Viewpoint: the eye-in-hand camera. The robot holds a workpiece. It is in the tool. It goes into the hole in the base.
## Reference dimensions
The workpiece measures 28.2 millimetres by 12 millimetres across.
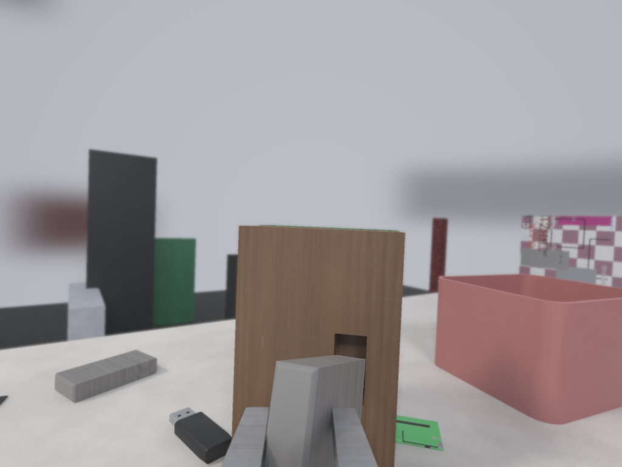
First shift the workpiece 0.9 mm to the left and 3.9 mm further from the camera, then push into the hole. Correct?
No. That move goes the wrong way. Tilt the workpiece's rear end 13.8 degrees to the right and 16.6 degrees further from the camera, pivoting on its tip. Move the workpiece 0.9 mm to the left and 3.9 mm nearer to the camera. Then push it straight in.
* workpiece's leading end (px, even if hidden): (348, 394)
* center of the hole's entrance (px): (349, 369)
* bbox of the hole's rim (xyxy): [331, 333, 367, 405]
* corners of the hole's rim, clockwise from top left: (334, 333), (367, 336), (364, 405), (331, 401)
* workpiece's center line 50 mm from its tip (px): (300, 418)
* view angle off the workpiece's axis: 16.5 degrees
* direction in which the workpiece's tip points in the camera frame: [0.35, 0.28, 0.89]
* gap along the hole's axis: 14.8 mm
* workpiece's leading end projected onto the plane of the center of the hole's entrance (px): (350, 378)
